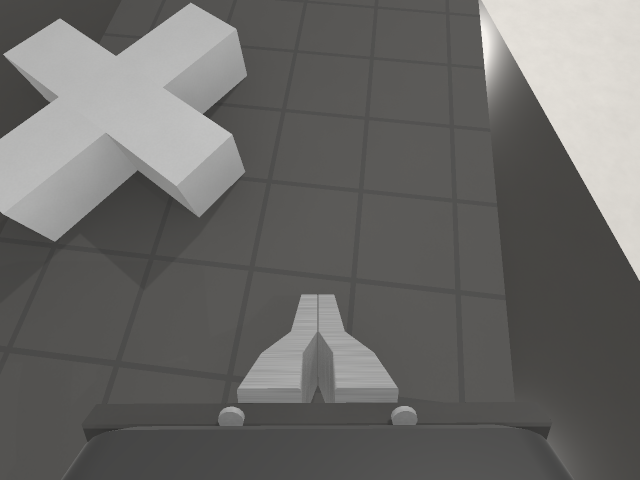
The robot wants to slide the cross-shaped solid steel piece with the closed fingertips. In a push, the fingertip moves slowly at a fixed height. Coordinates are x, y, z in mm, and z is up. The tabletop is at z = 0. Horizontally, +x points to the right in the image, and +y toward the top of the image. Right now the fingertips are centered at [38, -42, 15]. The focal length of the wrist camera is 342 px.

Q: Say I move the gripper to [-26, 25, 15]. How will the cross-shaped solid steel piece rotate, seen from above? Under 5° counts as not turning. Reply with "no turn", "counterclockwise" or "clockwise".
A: no turn

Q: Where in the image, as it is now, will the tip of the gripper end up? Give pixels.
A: [165, 155]

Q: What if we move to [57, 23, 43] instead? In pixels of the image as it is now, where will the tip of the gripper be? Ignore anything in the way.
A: [375, 110]
